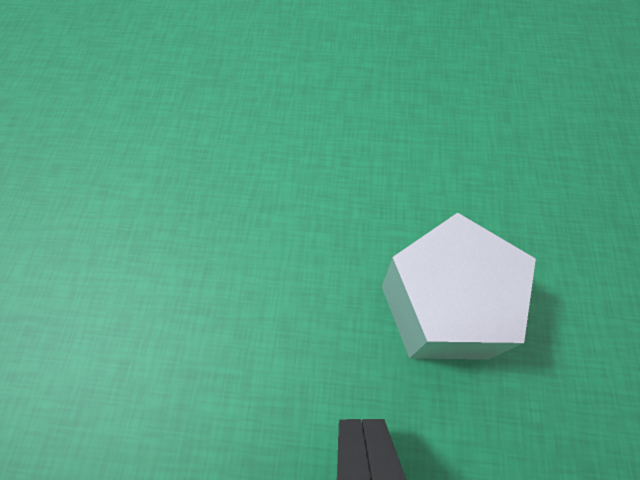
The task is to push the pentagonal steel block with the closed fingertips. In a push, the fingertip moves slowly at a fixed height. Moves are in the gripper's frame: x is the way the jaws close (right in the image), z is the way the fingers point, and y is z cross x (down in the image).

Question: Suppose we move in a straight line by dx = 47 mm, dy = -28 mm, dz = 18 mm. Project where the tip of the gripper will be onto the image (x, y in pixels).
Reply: (503, 316)

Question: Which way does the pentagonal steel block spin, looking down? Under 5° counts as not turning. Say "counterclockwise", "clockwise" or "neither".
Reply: counterclockwise

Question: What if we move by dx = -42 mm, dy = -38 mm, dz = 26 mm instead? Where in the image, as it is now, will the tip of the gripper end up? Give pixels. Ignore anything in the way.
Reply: (229, 286)

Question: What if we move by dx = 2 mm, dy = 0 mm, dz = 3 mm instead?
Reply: (368, 428)
